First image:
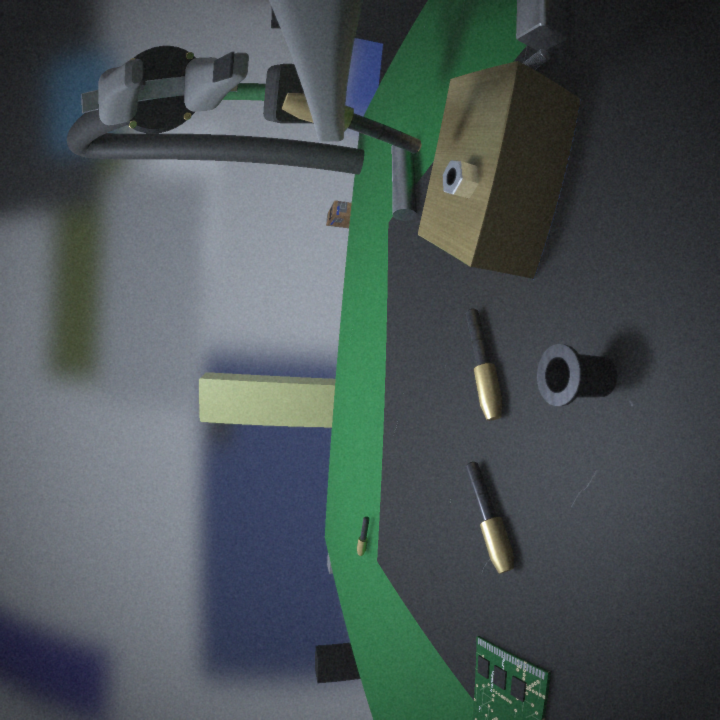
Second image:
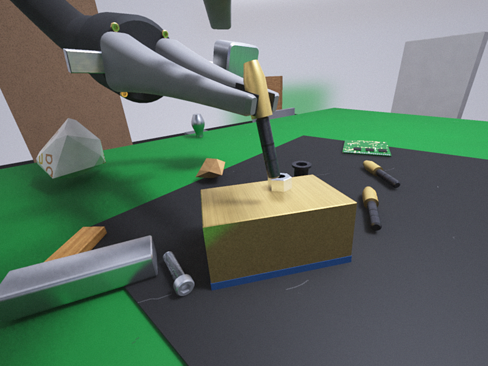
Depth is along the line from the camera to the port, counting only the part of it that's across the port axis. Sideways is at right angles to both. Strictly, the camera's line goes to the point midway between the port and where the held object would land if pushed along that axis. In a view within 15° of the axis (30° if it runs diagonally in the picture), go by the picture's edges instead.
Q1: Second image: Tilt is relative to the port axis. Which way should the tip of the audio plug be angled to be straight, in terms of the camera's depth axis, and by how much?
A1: Away from the camera, 1.8°

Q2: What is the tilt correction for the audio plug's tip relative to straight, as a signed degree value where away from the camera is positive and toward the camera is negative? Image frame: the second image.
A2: +1.8°

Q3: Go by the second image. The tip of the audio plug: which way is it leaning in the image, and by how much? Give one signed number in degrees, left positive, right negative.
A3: -9.8°

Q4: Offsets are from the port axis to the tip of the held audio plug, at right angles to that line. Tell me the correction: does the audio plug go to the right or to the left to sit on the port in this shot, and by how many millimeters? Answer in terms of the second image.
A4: To the right, 2.8 millimeters

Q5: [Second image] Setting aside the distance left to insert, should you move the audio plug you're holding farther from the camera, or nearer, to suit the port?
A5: Farther
